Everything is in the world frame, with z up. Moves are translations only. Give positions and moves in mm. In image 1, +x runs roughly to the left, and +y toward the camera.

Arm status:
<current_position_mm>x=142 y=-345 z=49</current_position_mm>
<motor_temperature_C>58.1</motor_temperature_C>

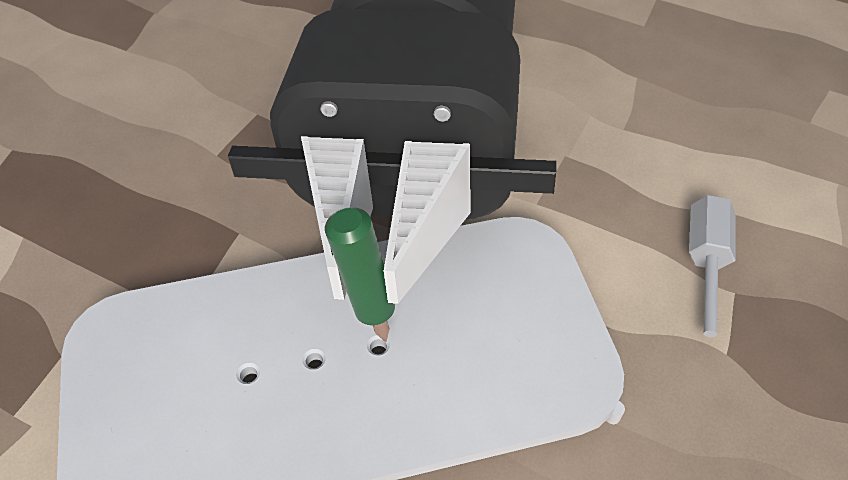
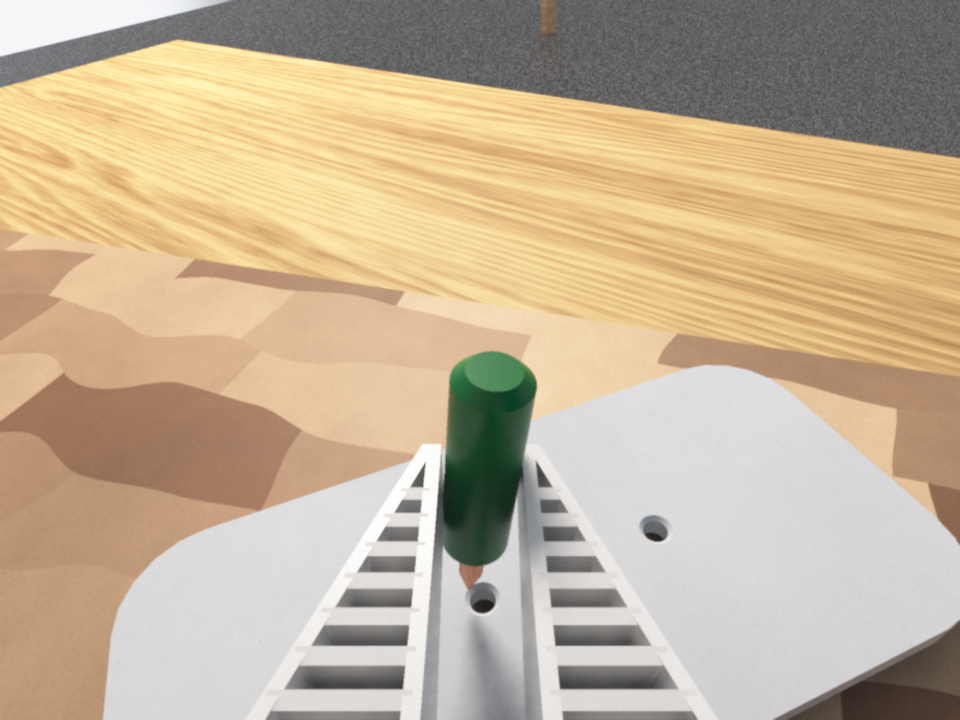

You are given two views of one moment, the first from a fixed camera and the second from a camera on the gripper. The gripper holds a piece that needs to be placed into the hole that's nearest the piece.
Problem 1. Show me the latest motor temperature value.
58.1 C

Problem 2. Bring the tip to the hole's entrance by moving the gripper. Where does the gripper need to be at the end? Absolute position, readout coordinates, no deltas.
x=144 y=-346 z=45

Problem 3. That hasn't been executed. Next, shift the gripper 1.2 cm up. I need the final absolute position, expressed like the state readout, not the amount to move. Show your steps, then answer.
Now at x=142 y=-345 z=49
Move by x=0 y=0 z=12
x: 142 + 0 = 142
y: -345 + 0 = -345
z: 49 + 12 = 61
Final answer: x=142 y=-345 z=61
